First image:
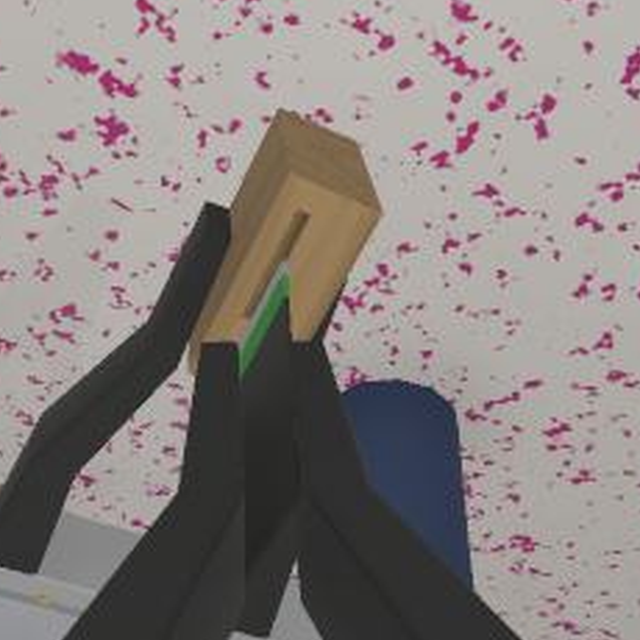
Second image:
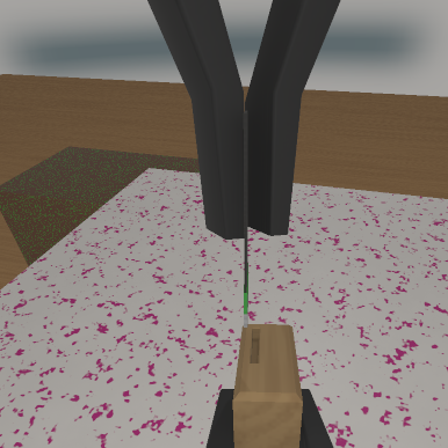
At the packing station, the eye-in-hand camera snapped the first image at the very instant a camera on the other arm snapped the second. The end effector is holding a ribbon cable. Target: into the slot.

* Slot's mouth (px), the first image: x=275, y=268
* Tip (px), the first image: x=257, y=313
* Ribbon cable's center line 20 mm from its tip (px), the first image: x=258, y=394
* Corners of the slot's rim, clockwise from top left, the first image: x=298, y=211, x=310, y=216, x=253, y=322, x=241, y=317
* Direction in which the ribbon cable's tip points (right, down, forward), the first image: [0.02, -0.51, 0.86]
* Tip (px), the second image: x=246, y=309
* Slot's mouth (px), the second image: x=255, y=344
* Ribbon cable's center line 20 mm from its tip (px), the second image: x=246, y=240
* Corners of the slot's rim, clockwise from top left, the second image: x=252, y=328, x=259, y=328, x=258, y=362, x=250, y=362
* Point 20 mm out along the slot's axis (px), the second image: x=255, y=282
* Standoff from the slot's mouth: 1.3 cm
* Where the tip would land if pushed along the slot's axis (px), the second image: x=246, y=347
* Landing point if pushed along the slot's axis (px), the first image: x=255, y=274
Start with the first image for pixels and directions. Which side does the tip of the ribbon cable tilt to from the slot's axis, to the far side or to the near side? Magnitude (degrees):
4° to the near side
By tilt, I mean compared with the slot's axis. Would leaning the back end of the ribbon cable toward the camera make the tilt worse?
No
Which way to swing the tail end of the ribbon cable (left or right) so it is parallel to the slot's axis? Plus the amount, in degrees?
2° right
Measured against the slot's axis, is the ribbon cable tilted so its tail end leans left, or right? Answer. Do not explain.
Left
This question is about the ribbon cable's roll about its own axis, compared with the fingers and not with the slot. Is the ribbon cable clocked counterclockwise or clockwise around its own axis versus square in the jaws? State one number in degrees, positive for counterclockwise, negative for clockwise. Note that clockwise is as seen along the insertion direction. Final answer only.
-23
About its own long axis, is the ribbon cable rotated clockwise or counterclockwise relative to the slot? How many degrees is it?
2° counterclockwise
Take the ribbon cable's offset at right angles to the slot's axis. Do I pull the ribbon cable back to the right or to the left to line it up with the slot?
right
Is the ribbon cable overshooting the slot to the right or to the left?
left
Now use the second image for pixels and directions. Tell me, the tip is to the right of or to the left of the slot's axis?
Left
